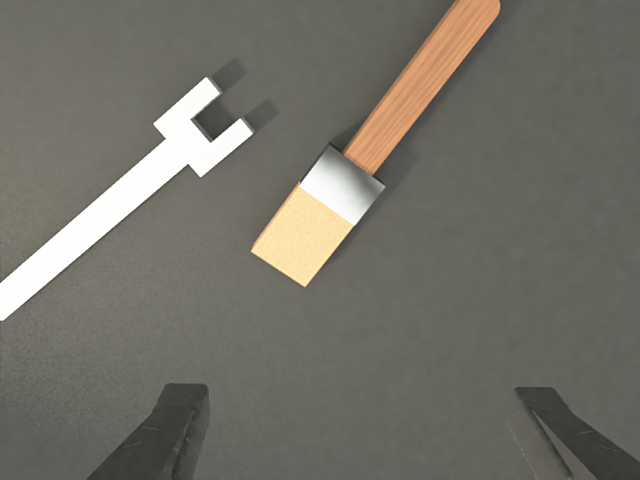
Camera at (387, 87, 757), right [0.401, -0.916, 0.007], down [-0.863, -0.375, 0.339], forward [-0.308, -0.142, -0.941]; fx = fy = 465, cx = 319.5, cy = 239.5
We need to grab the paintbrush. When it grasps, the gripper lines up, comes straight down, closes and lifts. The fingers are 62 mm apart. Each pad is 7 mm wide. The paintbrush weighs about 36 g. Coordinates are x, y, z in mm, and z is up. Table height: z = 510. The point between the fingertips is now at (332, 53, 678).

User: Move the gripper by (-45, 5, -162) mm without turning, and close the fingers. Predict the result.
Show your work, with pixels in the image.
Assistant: Open fingertips: (238, 267) and (348, 269)
Their height above the table: 6 mm
Way in: clear.
The fingers overlap it by 6 mm from their tips.
They meet a corner or a slope.
That's too steep for friction to hold.
Answer: It slips out as the fingers close.
